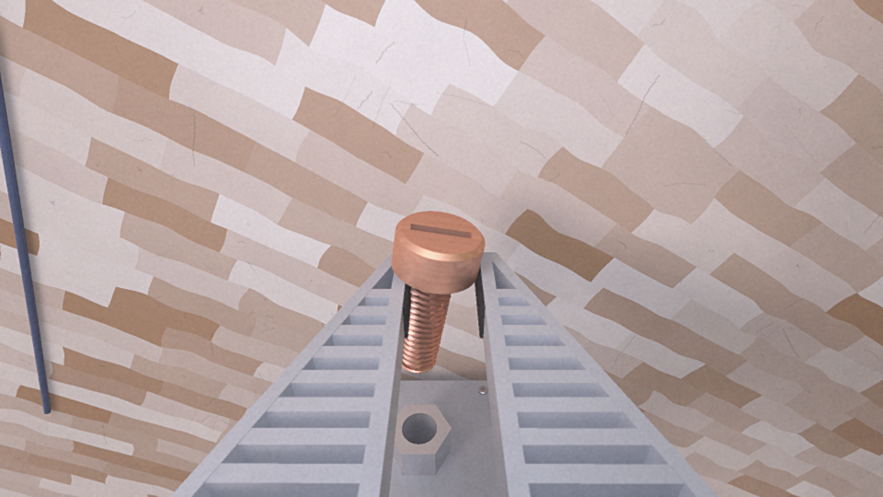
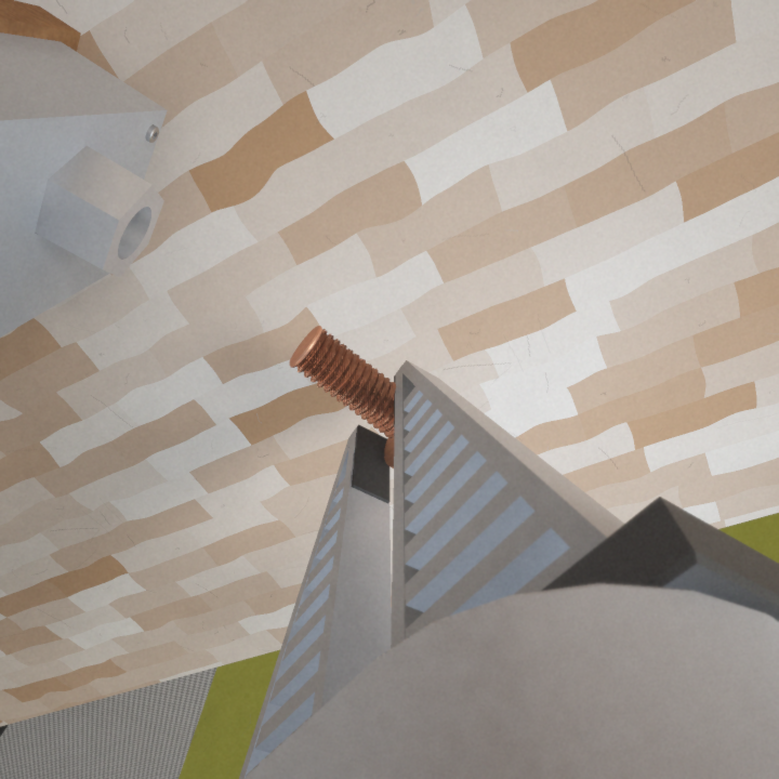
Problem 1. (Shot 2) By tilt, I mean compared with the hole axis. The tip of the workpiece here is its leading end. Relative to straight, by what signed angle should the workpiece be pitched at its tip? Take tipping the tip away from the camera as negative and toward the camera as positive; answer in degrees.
-7°

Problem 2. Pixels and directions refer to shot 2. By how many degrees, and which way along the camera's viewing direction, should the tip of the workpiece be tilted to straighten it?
7° away from the camera

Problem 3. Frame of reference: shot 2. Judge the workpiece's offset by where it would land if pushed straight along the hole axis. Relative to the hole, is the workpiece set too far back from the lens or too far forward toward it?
Too far forward toward the lens, 4.5 mm.

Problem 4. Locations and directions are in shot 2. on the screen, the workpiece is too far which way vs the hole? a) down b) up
a

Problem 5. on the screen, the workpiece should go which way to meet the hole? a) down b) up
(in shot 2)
b

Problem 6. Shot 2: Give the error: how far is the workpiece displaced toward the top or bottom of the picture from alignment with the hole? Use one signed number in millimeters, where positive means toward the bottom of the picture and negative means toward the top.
+3.0 mm

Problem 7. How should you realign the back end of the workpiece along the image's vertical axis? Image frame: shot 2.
Tilt it up

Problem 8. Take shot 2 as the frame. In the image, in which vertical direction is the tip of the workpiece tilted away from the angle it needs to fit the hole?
Up
